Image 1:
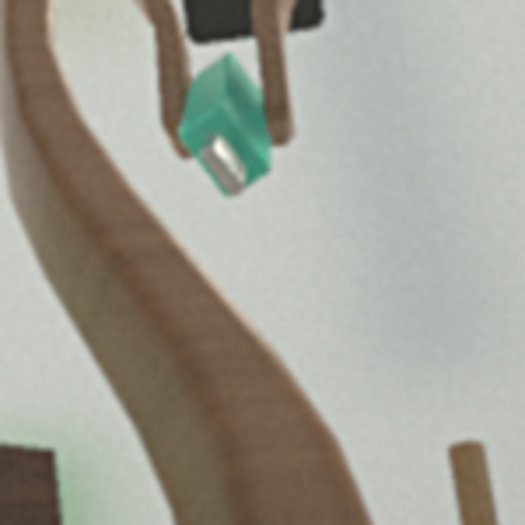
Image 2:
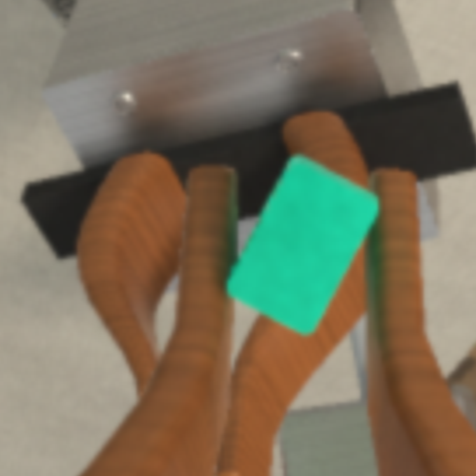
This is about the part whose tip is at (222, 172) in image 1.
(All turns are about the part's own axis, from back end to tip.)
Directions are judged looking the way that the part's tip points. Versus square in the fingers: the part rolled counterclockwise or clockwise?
Clockwise
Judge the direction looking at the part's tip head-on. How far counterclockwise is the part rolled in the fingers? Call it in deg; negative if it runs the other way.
27
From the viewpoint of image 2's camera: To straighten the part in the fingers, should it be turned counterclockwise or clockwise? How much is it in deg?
Counterclockwise, 27°
